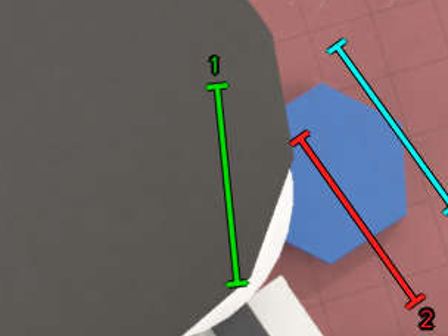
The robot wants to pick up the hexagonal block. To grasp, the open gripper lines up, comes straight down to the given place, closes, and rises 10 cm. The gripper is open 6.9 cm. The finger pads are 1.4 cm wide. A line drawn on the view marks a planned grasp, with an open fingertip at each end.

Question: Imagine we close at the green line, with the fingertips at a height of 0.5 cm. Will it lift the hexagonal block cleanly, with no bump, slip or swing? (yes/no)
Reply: no
